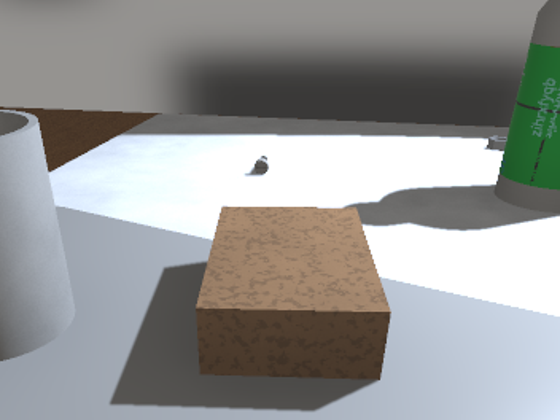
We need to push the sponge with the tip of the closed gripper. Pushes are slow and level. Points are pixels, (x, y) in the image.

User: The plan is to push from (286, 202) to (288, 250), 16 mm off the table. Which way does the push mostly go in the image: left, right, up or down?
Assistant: down

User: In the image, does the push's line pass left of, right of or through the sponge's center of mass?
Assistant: Through it

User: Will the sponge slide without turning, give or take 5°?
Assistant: Yes
